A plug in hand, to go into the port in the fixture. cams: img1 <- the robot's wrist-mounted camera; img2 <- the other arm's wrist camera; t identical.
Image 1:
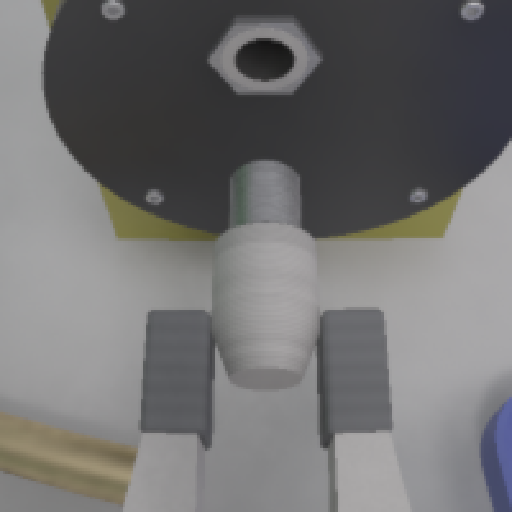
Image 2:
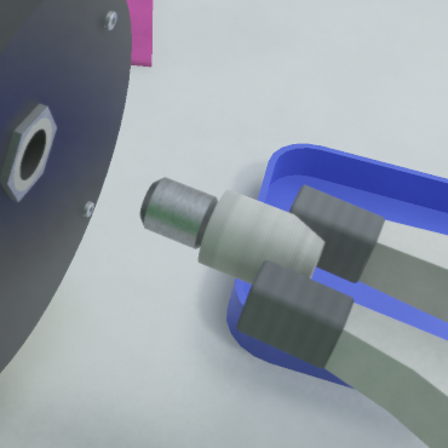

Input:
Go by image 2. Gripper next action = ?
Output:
It's lined up and straight, so guide it straight in.
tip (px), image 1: (265, 173)
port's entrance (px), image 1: (264, 60)
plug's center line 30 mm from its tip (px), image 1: (265, 349)
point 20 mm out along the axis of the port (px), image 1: (265, 144)
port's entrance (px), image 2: (33, 154)
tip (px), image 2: (147, 199)
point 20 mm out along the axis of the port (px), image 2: (120, 189)
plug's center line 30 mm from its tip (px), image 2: (292, 257)
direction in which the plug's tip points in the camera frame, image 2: [-0.89, -0.35, 0.28]
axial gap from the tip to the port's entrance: 25.9 mm
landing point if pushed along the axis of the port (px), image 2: (33, 154)
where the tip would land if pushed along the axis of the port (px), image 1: (264, 60)
